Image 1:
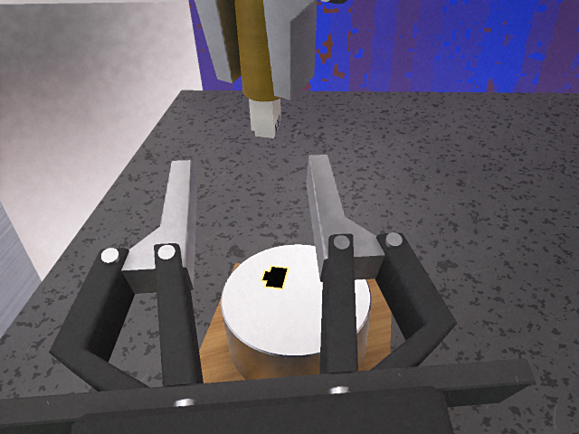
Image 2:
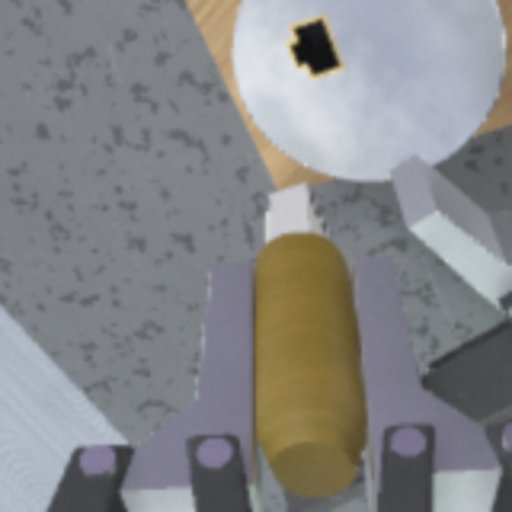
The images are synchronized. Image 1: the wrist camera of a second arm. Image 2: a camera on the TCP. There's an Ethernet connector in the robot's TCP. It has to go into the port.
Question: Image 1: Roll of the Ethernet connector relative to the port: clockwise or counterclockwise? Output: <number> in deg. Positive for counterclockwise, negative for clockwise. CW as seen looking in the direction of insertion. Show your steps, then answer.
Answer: Across its tip, its midline runs from [256, 127] to [280, 129]
Matched to the port, that would run from [256, 127] to [280, 129]
So it's rolled about 0°
Answer: 0

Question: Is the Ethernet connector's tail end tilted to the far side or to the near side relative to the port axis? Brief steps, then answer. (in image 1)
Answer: If it were straight, the Ethernet connector would be seen about 63° from end-on
It's seen about 57° from end-on
Its tail end leans 63 - 57 = 6° to the near side, so its tip points to the far side
Answer: near side

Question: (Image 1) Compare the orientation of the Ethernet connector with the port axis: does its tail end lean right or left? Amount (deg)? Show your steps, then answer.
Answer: Tip at [268, 128]
30 mm back along its center line: [264, 44]
If it were straight, that would be at [262, 40]
The difference has a component of 1.6 px right
At about 3.26 px/mm, that's 1.6 / 3.26 = 0.5 mm
Its tail end leans asin(0.5 / 30) = 1° that way, so its tip points left
Answer: 1 deg right
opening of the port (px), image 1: [276, 277]
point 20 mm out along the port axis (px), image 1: [274, 242]
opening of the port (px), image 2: [317, 47]
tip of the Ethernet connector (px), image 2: [300, 213]
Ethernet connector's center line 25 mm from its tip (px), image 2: [305, 313]
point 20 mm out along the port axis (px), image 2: [314, 89]
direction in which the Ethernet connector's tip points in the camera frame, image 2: [-0.09, -0.74, 0.66]
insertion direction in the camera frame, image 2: [-0.02, -0.69, 0.72]
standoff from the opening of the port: 70.4 mm
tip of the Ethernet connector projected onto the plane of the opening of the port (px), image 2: [313, 36]
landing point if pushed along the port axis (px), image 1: [278, 272]
